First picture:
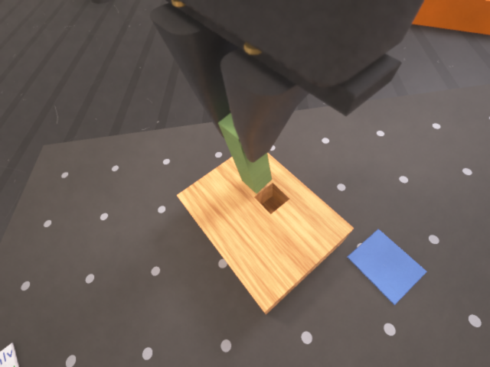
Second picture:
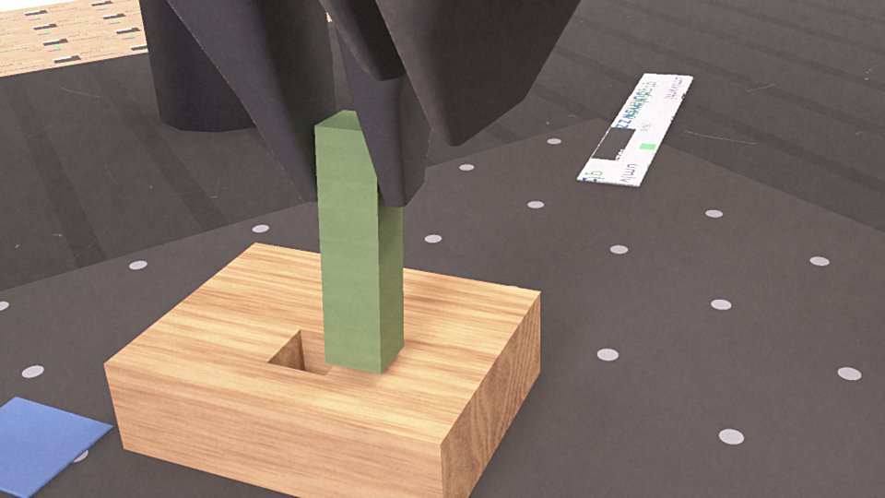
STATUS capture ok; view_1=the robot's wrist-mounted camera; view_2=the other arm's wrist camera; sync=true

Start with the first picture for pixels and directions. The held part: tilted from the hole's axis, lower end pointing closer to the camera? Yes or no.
No
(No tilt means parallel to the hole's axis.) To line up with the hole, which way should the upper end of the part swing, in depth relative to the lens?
Away from the lens
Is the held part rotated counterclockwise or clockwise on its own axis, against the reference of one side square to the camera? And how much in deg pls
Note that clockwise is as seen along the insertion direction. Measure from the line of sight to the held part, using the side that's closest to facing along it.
Counterclockwise, 29°
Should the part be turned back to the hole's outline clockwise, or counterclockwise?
clockwise
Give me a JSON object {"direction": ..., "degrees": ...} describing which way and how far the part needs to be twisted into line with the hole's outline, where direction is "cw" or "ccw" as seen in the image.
{"direction": "cw", "degrees": 3}
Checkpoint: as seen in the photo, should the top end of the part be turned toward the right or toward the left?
right
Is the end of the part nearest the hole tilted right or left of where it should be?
right
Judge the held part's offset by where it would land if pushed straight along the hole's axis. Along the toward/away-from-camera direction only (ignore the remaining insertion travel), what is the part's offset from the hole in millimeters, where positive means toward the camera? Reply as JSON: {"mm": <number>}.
{"mm": -12}
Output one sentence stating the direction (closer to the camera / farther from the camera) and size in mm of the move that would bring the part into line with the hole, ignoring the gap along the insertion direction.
Move it 12 mm closer to the camera.
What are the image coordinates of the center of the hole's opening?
(271, 197)
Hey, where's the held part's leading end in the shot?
(256, 180)
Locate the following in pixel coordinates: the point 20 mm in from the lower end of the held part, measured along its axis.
(252, 164)
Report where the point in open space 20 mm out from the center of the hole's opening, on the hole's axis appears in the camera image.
(271, 182)
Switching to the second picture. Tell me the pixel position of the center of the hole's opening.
(312, 351)
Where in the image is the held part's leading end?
(365, 354)
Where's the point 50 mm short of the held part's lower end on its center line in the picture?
(360, 155)
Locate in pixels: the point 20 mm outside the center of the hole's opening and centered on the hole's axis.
(303, 281)
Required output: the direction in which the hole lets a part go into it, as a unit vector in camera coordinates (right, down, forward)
[0.04, 0.89, 0.46]
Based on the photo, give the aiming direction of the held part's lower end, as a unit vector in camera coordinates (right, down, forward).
[-0.01, 0.92, 0.38]
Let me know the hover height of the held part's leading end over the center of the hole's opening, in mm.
3 mm
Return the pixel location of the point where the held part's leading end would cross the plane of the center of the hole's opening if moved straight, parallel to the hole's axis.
(366, 364)
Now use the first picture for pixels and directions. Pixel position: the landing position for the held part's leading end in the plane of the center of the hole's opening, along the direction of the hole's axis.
(257, 182)
